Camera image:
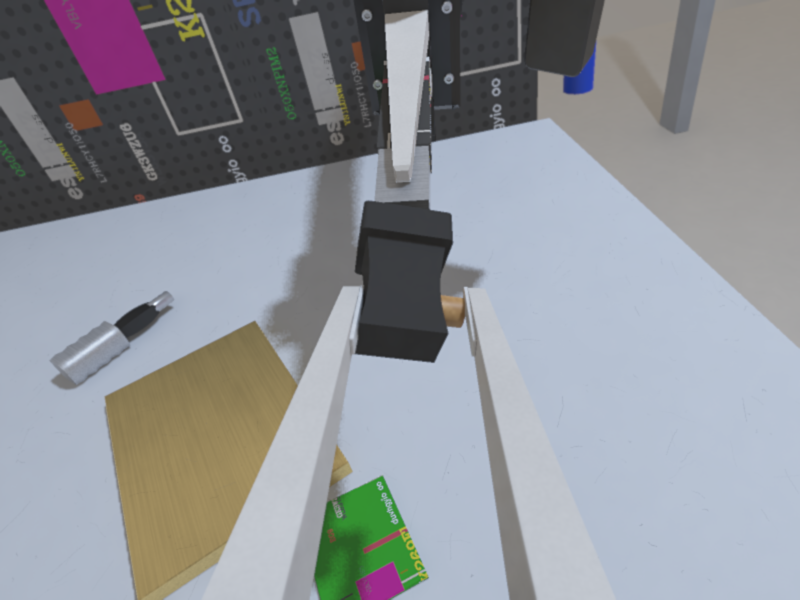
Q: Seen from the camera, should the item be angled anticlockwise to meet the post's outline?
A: Yes
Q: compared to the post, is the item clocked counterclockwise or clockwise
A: clockwise
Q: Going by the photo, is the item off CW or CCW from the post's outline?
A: It's off 16° CW.
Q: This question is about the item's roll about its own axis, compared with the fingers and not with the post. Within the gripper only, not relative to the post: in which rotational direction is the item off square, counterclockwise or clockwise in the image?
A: Clockwise
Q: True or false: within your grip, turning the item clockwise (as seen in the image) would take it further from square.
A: True
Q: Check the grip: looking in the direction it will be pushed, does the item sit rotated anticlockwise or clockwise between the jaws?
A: It sits rotated clockwise between the jaws.
